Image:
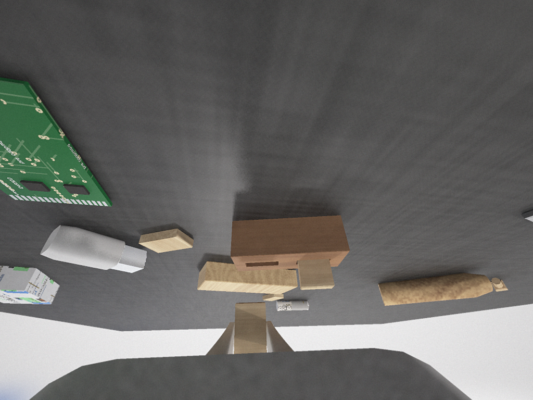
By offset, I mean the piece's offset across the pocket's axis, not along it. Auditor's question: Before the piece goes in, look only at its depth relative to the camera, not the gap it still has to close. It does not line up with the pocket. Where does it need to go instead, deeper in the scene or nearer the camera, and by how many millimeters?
Nearer the camera, 15.6 mm
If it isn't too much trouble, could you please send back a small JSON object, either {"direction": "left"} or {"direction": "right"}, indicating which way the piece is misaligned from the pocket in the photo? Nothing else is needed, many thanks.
{"direction": "left"}
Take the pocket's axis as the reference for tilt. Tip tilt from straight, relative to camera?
3° toward the camera.
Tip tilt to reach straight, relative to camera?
3° away from the camera.
